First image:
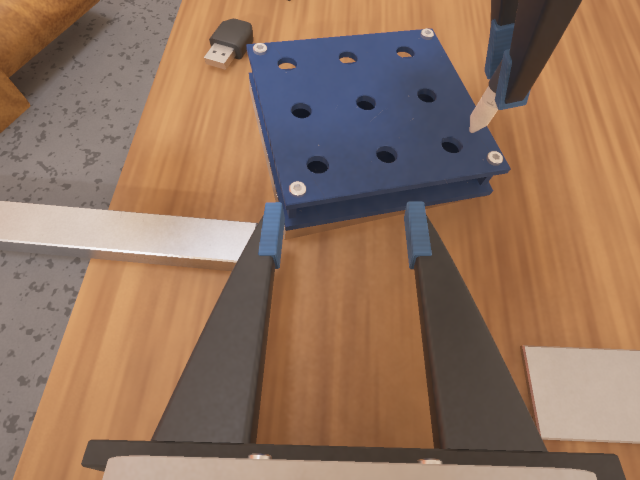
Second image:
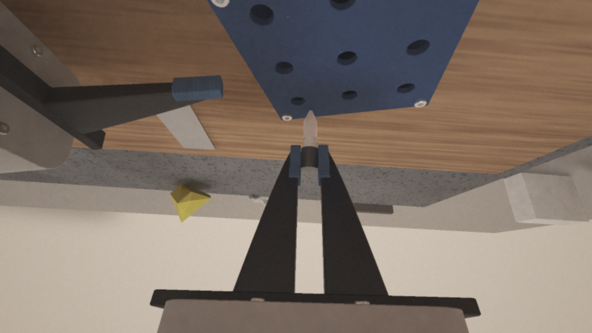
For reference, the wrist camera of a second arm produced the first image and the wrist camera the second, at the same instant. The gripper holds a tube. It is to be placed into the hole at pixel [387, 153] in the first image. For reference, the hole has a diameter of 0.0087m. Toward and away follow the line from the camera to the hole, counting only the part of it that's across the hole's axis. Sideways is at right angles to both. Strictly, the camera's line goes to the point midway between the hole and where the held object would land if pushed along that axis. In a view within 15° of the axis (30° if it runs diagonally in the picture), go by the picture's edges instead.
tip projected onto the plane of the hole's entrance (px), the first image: (471, 131)
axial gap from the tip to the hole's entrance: 0.2 mm
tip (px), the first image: (471, 131)
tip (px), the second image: (310, 111)
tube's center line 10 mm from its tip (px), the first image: (482, 114)
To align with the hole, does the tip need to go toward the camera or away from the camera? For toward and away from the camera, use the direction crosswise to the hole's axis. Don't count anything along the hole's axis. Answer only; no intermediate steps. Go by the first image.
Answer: toward
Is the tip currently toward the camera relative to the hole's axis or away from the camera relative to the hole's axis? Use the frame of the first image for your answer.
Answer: away
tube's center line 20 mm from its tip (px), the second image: (309, 141)
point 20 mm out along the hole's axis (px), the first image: (399, 117)
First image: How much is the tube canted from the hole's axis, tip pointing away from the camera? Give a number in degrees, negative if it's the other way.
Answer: 1
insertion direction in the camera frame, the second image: [0.02, -0.95, 0.30]
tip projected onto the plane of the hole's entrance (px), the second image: (310, 110)
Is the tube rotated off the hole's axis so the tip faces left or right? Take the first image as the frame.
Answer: left
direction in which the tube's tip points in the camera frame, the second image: [0.04, -0.96, 0.27]
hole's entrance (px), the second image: (284, 68)
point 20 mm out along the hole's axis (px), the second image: (282, 106)
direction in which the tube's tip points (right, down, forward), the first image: [-0.11, 0.44, 0.89]
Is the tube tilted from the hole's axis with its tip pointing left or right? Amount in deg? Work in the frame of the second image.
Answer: 1° right
